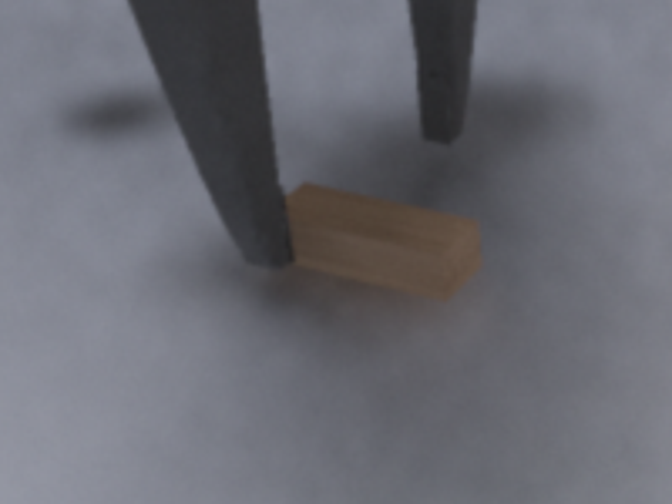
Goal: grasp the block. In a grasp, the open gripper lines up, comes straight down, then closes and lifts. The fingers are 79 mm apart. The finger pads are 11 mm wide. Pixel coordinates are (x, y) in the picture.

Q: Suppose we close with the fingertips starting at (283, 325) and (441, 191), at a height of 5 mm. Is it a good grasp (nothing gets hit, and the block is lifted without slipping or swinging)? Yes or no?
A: Yes
